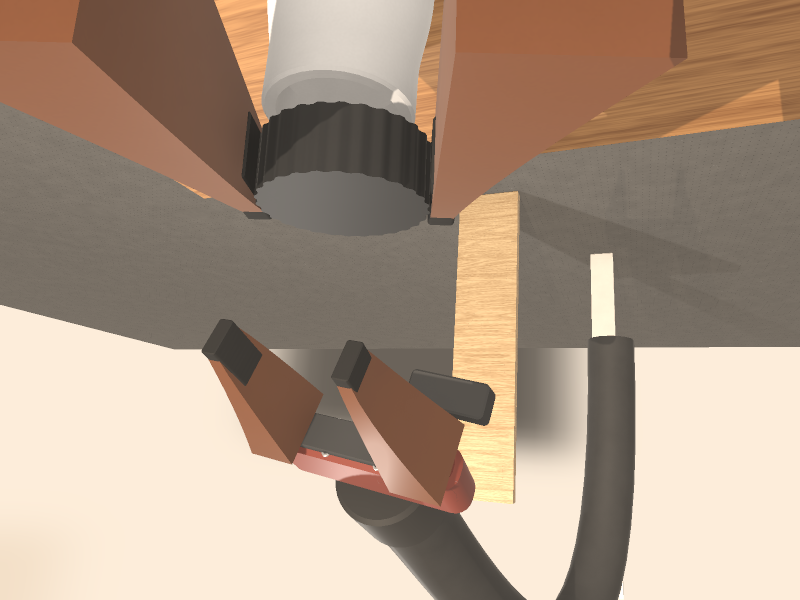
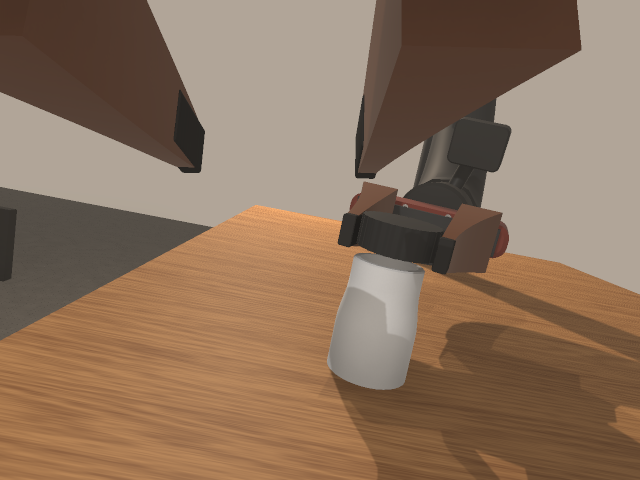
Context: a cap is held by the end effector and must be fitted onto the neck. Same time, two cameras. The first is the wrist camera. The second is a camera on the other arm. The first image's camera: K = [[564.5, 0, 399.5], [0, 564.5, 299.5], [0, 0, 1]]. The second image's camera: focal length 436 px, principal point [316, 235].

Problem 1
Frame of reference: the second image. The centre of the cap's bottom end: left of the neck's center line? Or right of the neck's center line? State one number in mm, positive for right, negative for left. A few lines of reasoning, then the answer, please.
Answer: Leading end at [396, 250], neck at [389, 261]
Gap along the axis ≈ 8.3 mm
Pushed straight on, it lands at [393, 263]
Its miss has a component of 4.1 px right
Scale that way ≈ 1.67 px/mm
Offset = 4.1 / 1.67 = 2.5 mm
Final answer: +2.5

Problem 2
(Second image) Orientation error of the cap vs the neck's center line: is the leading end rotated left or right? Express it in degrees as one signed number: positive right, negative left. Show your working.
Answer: Leading end at [396, 250]
10 mm back along its center line: [399, 234]
If it were straight, that would be at [399, 234]
The difference has a component of 0.3 px right
At about 1.7 px/mm, that's 0.3 / 1.7 = 0.2 mm
Its back end leans asin(0.2 / 10) = 1° that way, so its leading end points left
Final answer: -1

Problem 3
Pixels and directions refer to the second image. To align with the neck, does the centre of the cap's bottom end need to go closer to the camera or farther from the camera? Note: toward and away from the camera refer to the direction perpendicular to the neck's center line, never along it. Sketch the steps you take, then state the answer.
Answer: The second image: leading end at [396, 250], neck at [389, 261]
The first image: leading end at [347, 148], neck at [338, 117]
Let g be the gap along the axis, d the offset away from the second image's camera, and s the offset to the right in the second image
s ≈ 2.5 mm
In the second image it looks 7.7 mm out along the axis: 0.98 g + 0.18 d = 7.7
In the first image it looks 7.9 mm out along the axis: 0.85 g - 0.5 d - 0.19 s = 7.9
Solving: g = 8.3 mm, d = -2.6 mm
Final answer: Farther
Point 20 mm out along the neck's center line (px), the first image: [331, 181]
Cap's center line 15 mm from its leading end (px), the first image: [343, 197]
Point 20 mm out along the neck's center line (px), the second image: [396, 230]
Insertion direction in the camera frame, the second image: [-0.19, 0.97, 0.15]
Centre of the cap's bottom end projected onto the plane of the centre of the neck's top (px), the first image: [349, 122]
